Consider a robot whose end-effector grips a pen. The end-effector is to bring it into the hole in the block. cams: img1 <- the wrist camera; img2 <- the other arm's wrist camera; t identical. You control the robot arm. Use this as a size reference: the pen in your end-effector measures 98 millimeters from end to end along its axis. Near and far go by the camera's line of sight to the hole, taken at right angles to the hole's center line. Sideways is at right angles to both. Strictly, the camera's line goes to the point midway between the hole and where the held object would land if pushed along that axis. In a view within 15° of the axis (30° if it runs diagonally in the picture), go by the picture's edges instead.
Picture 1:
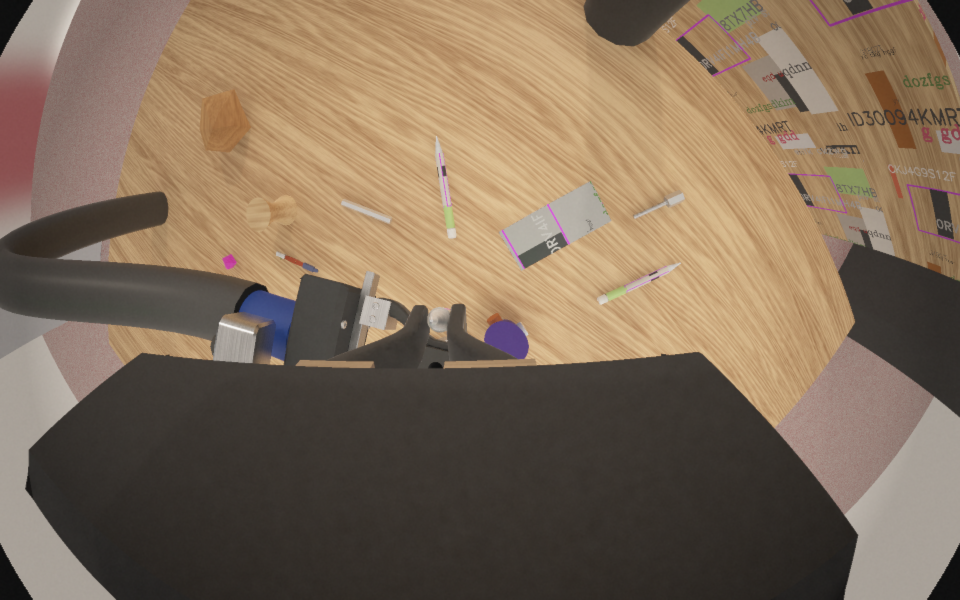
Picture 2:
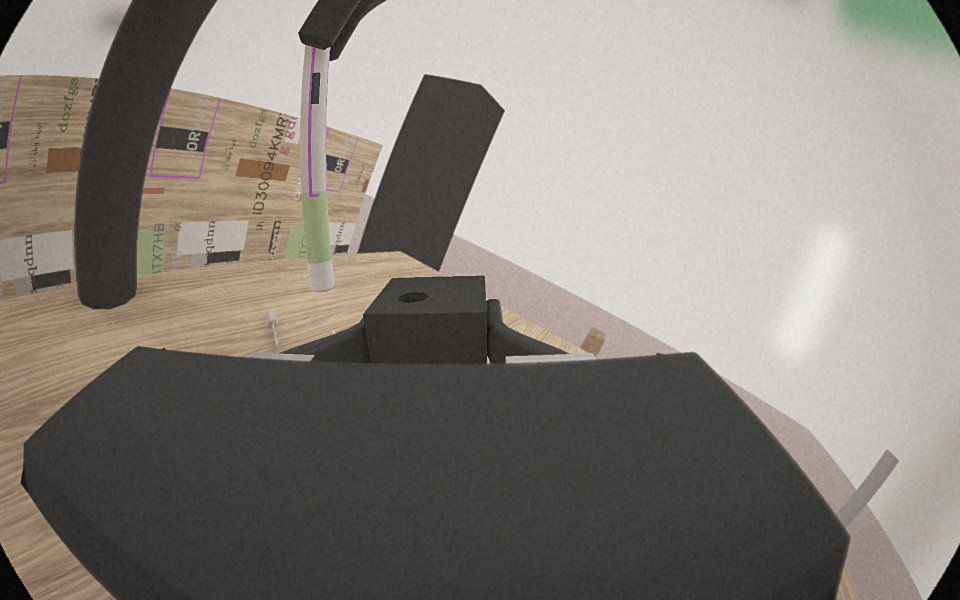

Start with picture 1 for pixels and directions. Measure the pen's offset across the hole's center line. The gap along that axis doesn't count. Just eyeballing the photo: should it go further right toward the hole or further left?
It should go further left.
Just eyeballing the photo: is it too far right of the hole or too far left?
It's too far right.
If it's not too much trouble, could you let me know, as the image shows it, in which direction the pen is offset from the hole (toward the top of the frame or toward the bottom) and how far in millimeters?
Toward the top of the frame, 29.4 mm
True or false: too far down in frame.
False
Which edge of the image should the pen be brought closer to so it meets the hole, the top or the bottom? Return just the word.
bottom
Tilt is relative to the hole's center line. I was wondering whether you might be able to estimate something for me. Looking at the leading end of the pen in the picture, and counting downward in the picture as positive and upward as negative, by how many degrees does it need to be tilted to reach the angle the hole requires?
+2°
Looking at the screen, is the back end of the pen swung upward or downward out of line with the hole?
downward
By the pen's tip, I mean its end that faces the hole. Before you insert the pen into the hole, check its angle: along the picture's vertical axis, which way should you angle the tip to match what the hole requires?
Down
